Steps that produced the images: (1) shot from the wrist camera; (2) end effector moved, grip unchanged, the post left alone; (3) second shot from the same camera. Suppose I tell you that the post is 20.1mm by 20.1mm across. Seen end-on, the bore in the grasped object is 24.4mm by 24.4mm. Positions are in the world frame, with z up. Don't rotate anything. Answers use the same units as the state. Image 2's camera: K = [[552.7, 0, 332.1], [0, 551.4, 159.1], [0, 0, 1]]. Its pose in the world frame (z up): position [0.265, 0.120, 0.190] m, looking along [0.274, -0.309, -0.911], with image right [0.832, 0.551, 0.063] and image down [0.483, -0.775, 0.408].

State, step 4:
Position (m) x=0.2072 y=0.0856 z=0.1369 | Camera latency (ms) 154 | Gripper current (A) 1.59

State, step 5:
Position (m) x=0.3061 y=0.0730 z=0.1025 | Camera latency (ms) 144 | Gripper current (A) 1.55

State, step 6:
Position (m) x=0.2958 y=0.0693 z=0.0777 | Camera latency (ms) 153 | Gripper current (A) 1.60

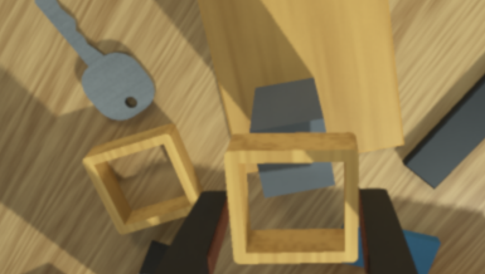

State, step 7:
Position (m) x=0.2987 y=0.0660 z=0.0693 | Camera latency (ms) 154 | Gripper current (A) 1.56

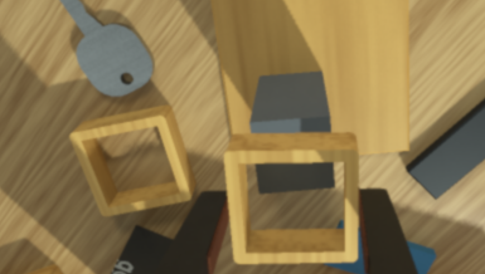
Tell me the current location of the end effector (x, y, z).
x=0.2987 y=0.0660 z=0.0693
